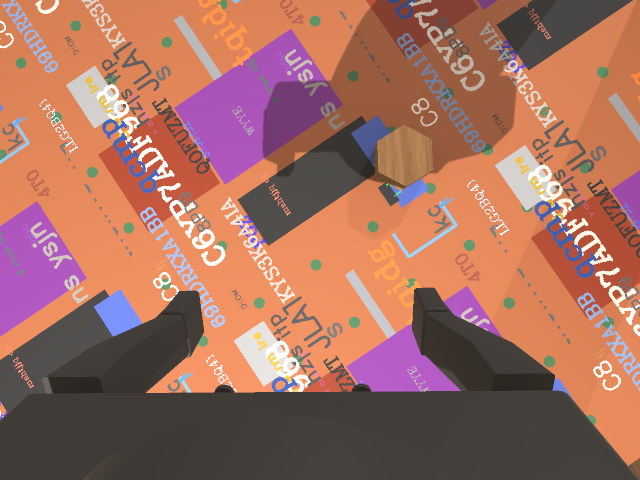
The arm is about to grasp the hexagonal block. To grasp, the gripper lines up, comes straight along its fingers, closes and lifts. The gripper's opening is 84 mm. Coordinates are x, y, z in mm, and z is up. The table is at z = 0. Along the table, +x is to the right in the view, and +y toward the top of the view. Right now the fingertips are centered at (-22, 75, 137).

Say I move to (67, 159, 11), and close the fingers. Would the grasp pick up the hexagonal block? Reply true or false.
false

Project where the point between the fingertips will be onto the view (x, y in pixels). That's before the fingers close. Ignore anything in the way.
(441, 167)

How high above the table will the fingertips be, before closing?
11 mm

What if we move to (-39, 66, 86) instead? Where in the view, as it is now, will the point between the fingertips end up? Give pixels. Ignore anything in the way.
(279, 314)

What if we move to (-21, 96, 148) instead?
(307, 260)

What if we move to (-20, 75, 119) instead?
(314, 304)

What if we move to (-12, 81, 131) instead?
(332, 295)

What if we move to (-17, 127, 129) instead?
(320, 184)

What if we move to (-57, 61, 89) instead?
(245, 324)

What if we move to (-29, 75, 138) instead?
(288, 311)

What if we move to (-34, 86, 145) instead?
(274, 286)
